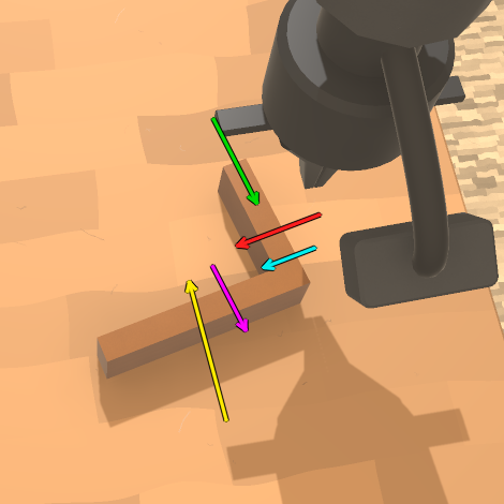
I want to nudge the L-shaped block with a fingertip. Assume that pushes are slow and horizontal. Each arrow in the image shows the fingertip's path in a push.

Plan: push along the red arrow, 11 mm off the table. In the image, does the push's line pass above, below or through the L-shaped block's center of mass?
Above it

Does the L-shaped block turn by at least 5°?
Yes
